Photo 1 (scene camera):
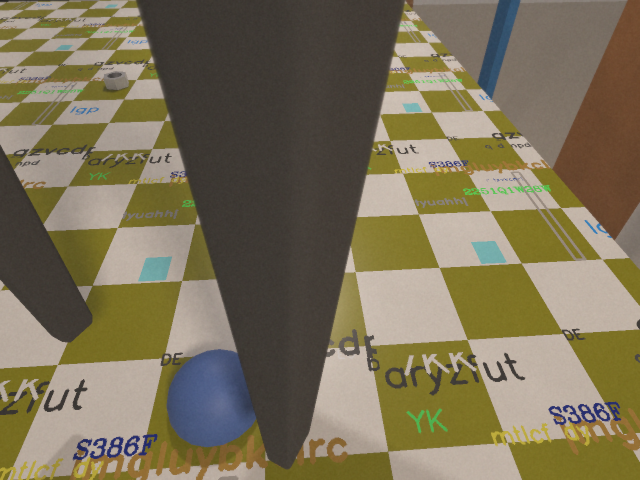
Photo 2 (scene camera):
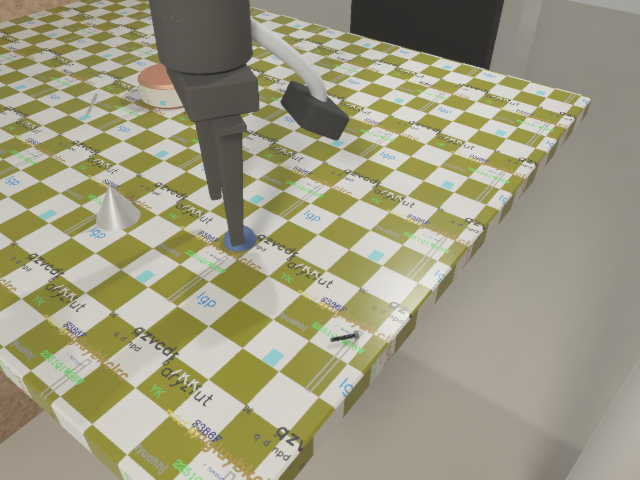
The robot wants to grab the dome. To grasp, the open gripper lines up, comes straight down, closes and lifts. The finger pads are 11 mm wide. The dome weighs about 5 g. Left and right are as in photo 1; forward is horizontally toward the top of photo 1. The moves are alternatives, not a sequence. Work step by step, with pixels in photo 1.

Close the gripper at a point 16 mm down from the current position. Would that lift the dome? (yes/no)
Open fingertips: [100, 360] and [281, 463]
Their height above the table: 11 mm
Way in: clear.
The fingers overlap it by 4 mm from their tips.
They meet a corner or a slope.
That's too steep for friction to hold.
Answer: no

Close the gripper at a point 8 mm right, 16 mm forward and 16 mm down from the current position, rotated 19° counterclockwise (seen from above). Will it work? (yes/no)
Open fingertips: [120, 347] and [322, 374]
Their height above the table: 11 mm
Way in: clear.
The fingers overlap it by 5 mm from their tips.
They meet a corner or a slope.
That's too steep for friction to hold.
Answer: no
